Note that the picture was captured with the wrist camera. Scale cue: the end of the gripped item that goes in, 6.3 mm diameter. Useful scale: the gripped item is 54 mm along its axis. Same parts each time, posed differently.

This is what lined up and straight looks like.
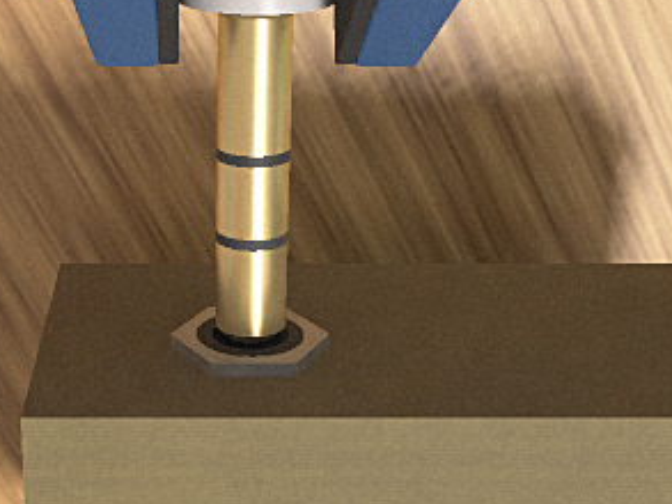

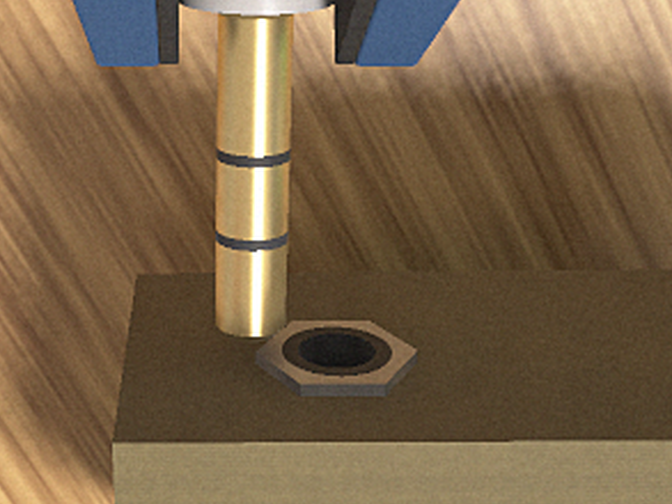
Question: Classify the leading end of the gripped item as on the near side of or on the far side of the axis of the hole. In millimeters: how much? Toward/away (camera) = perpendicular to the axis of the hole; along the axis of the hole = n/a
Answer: Far side, 1.1 mm
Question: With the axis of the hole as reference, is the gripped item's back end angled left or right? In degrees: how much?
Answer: Right, 1 deg
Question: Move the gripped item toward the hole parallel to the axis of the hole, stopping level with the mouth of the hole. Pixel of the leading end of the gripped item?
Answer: (250, 343)
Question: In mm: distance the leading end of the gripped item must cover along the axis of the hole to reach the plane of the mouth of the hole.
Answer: 1.1 mm
